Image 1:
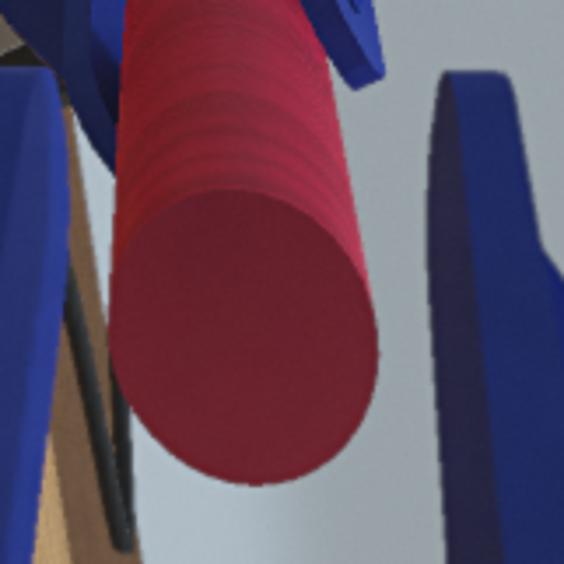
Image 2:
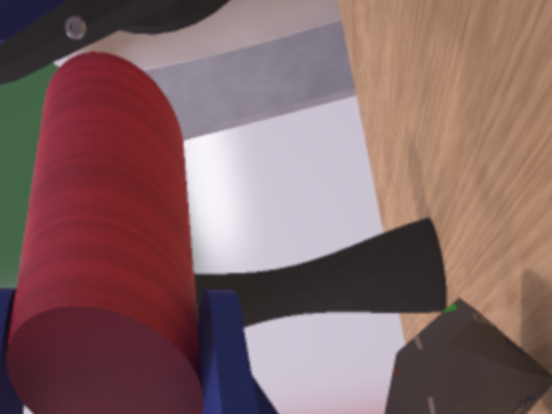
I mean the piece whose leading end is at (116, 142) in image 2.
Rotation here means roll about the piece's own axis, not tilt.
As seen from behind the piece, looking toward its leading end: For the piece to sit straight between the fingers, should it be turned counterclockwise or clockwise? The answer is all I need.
Clockwise

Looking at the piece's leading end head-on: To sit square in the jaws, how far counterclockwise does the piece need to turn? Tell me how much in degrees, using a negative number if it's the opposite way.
19.5

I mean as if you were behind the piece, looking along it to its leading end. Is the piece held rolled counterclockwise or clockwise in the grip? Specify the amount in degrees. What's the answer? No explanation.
Counterclockwise, 19.5°
